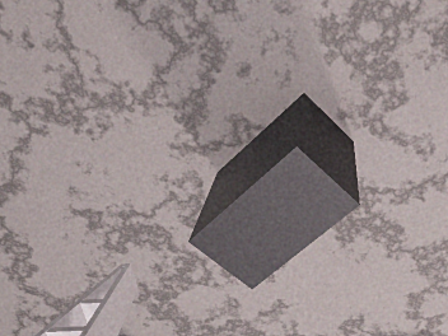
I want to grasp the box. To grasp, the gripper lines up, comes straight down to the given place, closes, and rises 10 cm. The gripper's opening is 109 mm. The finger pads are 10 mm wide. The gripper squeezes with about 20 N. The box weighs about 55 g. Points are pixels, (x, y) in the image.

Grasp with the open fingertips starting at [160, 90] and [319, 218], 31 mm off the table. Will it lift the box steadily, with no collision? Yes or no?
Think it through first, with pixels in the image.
Way in: clear.
The fingers overlap it by 40 mm from their tips.
Width at the pads: 41 mm
Once gripped, the pads press on it head-on.
Weight: about 55 g
Center of mass: [279, 186], 2 mm horizontally from the middle of where it's gripped
The pads can hold that.
Answer: Yes
